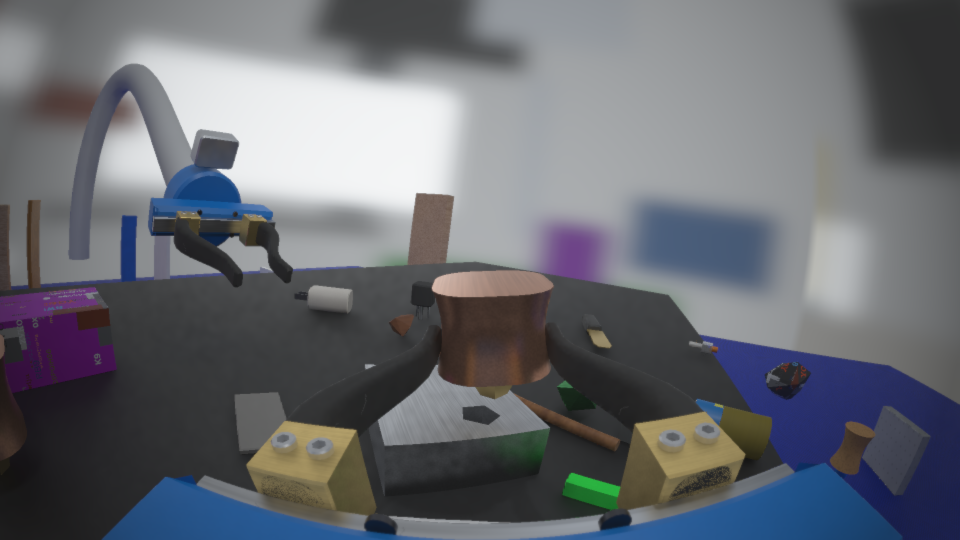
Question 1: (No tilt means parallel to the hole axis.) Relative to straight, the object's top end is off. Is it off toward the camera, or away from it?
toward

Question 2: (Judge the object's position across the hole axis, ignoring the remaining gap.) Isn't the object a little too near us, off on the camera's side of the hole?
No

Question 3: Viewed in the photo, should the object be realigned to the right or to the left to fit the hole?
Left

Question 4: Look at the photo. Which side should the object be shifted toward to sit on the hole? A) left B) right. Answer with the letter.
A

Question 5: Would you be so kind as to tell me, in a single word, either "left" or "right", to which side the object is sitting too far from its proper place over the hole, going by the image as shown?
right

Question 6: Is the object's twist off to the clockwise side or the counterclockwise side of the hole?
clockwise

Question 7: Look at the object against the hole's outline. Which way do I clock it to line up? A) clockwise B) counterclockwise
B

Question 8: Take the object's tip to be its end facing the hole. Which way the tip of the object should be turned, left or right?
It should be turned to the left.

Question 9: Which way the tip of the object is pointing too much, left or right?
It points too much to the right.
